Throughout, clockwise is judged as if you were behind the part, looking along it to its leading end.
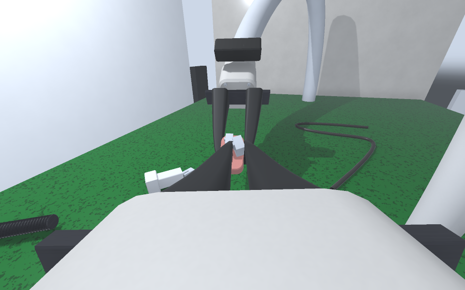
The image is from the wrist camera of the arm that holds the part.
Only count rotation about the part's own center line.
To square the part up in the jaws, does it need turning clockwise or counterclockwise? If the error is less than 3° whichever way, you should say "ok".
Clockwise
